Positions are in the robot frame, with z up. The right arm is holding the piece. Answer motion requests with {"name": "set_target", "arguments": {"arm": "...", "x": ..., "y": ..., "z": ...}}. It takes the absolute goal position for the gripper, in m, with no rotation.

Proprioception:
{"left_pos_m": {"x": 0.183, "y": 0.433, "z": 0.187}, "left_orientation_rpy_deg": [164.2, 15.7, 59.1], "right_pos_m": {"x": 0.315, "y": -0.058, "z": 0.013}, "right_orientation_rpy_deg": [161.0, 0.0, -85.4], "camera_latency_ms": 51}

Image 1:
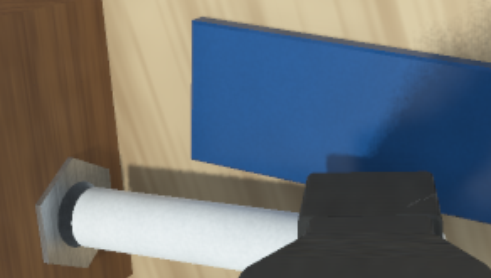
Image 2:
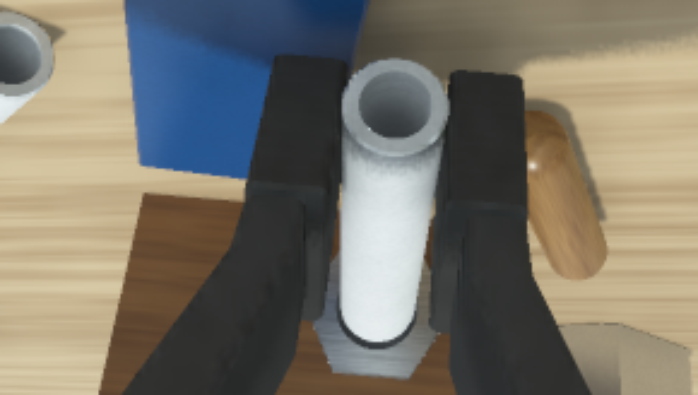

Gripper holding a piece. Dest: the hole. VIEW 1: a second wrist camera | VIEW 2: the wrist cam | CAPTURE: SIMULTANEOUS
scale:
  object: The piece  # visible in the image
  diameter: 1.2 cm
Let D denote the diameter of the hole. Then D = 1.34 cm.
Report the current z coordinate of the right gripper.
0.013 m
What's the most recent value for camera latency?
51 ms
